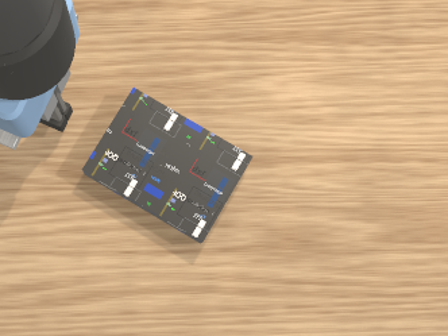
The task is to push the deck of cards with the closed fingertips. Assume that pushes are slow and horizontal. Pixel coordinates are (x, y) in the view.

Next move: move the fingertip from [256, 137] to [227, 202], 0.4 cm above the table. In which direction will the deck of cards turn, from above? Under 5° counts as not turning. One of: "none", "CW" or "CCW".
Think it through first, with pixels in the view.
In the view, it goes mostly down.
The center of mass is at [167, 165].
The push's line passes right of the center of mass.
Pushing down, right of the center of mass, turns it clockwise.
Answer: CW
